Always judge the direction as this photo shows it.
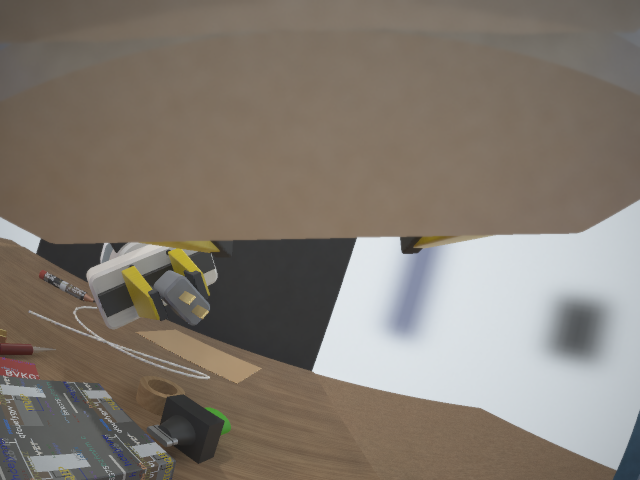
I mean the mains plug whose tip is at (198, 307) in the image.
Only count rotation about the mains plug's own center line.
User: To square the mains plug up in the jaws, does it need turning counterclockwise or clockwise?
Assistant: clockwise
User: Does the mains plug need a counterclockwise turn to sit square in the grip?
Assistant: no
